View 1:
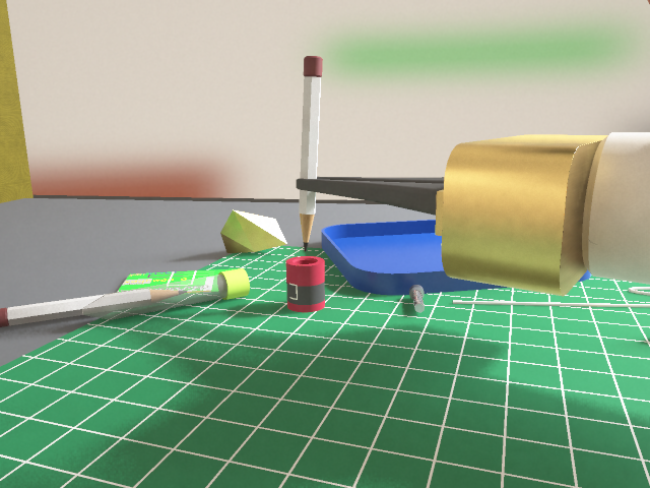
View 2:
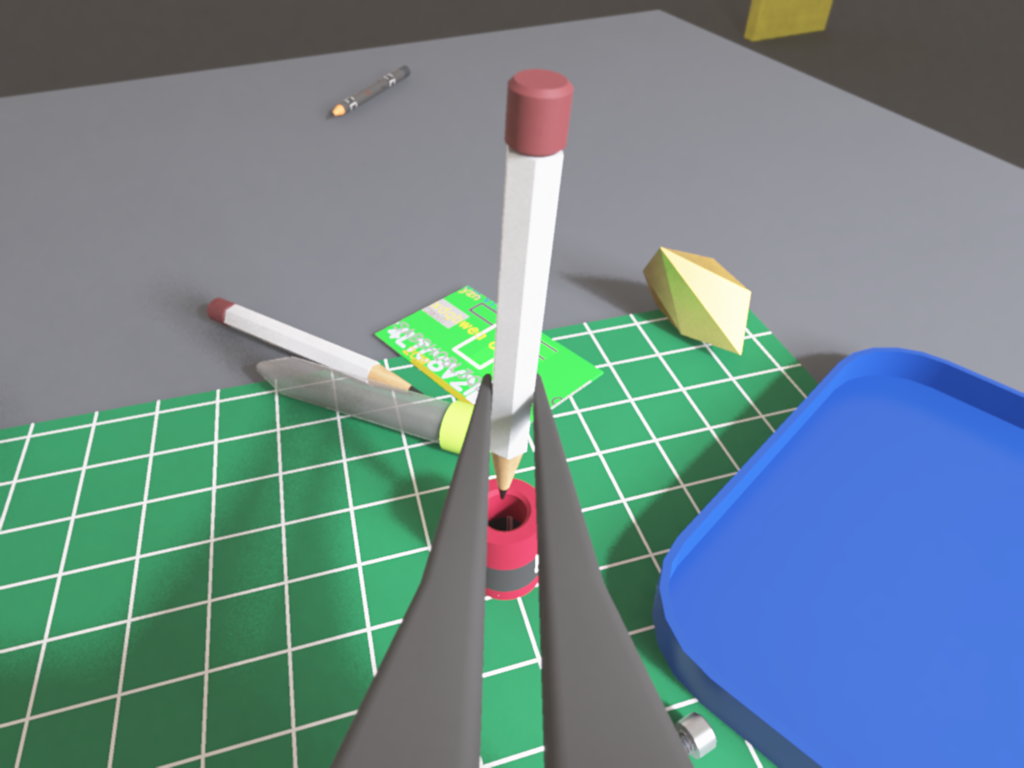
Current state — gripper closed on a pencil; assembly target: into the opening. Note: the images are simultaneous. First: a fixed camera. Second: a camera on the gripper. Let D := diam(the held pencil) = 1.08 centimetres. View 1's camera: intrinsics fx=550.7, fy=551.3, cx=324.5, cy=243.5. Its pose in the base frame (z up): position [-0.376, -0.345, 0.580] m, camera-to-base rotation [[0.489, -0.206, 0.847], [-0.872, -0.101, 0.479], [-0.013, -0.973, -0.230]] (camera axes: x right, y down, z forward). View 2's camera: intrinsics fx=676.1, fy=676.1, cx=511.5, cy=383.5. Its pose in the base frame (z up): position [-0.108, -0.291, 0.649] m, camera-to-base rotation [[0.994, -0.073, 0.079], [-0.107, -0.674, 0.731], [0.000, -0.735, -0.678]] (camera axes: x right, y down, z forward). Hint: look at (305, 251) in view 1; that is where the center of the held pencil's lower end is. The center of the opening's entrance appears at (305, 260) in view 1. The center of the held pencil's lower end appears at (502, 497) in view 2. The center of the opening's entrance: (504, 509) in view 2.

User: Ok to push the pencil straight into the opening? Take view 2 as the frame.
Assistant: Not yet. Tilt the pencil's top 3.7 degrees left, pivoting on its leading end. Then slide it straight in.
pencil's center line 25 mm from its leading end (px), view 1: (307, 210)
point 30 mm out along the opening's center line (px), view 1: (304, 212)
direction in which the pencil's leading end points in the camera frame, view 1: [-0.05, 0.98, 0.19]
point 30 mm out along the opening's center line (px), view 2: (503, 438)
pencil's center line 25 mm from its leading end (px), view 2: (507, 438)
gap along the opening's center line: 6.3 mm
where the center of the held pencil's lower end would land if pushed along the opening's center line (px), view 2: (502, 511)
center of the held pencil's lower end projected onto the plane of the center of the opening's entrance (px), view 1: (305, 261)

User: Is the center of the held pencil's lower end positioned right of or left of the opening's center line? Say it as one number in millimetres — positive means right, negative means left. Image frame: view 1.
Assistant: 0.3

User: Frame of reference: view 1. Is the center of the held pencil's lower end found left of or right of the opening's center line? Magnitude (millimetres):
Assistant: 0.3 mm right
